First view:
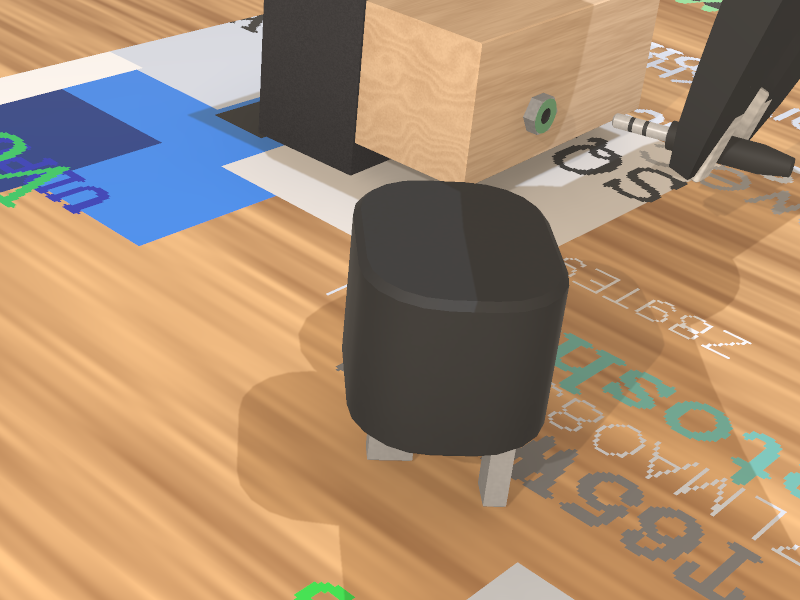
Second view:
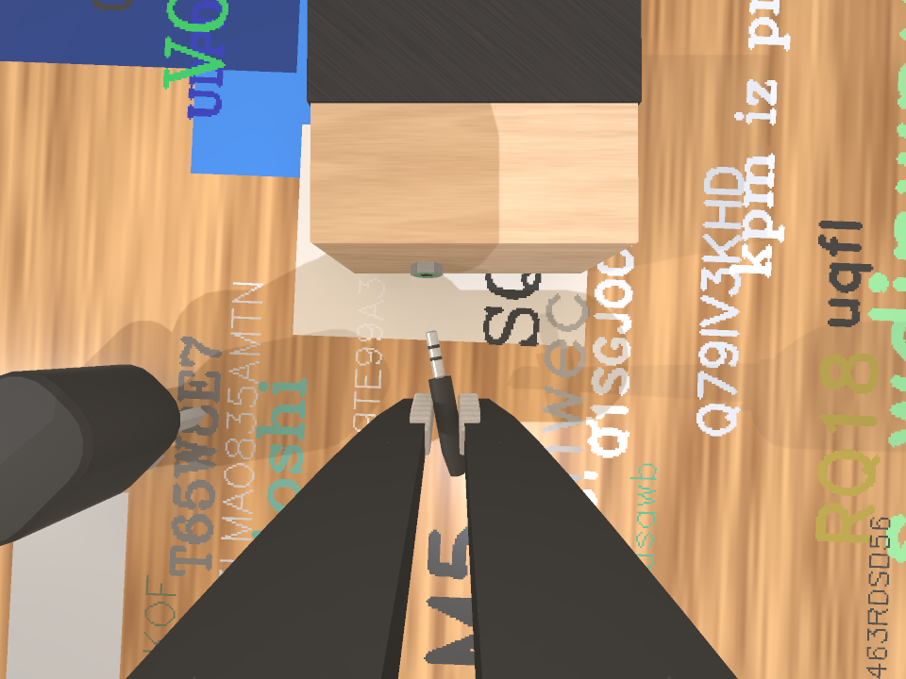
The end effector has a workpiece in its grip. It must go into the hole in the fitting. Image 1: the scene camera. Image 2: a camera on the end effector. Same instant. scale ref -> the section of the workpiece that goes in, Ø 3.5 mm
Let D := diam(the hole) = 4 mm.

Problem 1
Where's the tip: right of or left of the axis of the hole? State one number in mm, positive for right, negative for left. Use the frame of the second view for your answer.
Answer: +1.3
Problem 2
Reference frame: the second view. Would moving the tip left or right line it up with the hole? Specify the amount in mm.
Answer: Left, 1.3 mm
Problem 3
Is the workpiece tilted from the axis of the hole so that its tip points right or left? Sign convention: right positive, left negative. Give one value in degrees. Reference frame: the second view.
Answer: -11
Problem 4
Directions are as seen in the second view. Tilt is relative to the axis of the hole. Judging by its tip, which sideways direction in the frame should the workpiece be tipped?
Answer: Right
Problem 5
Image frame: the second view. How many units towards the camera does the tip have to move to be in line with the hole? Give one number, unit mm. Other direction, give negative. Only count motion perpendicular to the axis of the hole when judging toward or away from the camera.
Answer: -4.8
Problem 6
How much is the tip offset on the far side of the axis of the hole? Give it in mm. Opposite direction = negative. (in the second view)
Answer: -4.8
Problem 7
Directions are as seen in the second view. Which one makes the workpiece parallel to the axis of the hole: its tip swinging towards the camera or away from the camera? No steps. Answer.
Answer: Towards
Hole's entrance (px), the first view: (545, 116)
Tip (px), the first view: (613, 119)
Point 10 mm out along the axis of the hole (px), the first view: (580, 129)
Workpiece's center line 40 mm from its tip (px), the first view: (781, 164)
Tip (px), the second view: (430, 331)
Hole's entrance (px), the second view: (426, 275)
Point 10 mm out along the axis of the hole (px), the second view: (426, 307)
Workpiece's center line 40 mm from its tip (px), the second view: (456, 465)
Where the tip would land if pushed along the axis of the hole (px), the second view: (430, 272)
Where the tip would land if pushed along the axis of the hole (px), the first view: (552, 96)
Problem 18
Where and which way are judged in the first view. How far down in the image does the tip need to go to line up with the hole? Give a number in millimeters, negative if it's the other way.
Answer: +4.9
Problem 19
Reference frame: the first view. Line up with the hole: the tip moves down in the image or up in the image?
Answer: Down
